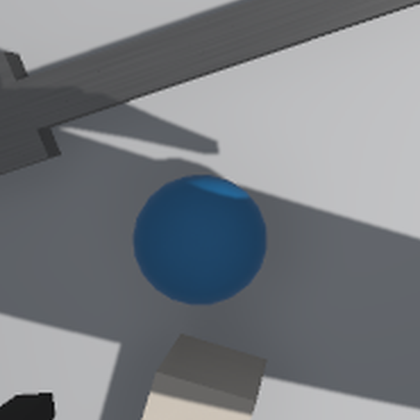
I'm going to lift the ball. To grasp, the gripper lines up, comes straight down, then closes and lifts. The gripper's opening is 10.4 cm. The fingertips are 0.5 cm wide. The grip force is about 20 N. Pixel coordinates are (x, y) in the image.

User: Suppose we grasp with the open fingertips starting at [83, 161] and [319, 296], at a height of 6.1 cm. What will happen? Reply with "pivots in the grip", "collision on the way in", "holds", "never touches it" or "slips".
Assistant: never touches it
